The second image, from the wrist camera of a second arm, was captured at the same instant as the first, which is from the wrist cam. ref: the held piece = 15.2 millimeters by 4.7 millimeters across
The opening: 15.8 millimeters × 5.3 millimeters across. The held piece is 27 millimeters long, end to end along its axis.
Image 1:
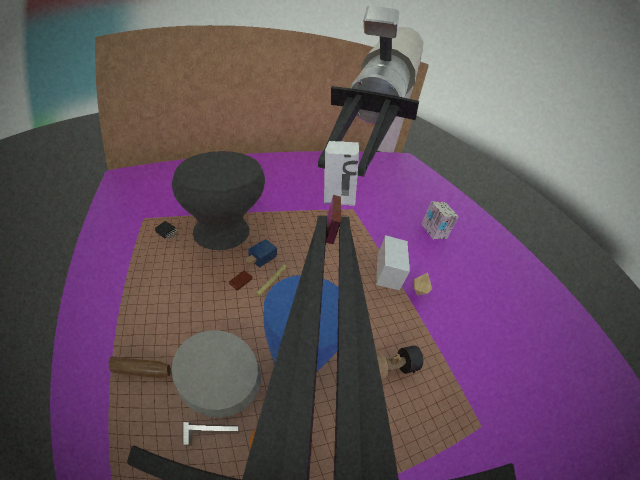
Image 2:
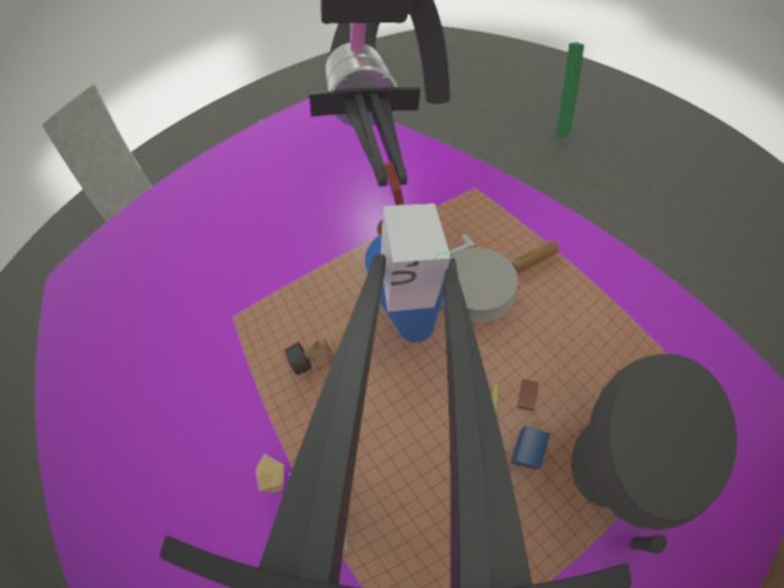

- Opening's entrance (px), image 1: (345, 185)
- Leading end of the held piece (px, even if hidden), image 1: (333, 206)
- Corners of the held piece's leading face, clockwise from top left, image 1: (333, 195), (339, 196), (333, 216), (328, 215)
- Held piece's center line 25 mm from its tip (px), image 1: (332, 230)
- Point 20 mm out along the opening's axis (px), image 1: (344, 196)
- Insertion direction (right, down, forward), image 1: [0.09, -0.51, 0.85]
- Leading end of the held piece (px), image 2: (399, 199)
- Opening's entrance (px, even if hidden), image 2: (396, 237)
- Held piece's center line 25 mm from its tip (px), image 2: (390, 174)
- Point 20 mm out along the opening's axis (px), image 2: (391, 208)
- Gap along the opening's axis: 28.9 mm
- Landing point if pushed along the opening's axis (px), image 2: (407, 240)
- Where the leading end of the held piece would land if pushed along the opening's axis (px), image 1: (336, 188)
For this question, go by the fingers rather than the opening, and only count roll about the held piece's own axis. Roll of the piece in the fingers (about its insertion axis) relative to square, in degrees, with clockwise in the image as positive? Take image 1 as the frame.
12°
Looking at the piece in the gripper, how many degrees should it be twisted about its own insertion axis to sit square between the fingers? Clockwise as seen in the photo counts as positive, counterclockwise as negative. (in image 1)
-12°
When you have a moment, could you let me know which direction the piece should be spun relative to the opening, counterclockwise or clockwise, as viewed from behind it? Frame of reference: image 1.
Counterclockwise
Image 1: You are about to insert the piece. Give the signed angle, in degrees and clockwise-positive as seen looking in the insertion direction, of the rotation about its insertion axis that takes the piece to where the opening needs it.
-12°
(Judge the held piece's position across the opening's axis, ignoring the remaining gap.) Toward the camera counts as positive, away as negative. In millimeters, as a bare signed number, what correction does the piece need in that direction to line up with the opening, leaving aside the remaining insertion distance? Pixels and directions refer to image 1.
3.3
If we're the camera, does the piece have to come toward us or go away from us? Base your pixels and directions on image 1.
toward us
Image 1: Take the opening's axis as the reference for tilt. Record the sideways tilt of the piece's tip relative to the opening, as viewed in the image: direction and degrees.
Left, 3°
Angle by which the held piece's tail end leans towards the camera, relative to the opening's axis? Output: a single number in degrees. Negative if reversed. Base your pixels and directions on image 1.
-4
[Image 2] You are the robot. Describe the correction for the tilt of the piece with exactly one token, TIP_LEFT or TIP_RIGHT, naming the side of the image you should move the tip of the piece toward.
TIP_LEFT
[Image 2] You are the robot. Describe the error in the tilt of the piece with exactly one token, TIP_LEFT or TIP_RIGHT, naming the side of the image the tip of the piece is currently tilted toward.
TIP_RIGHT
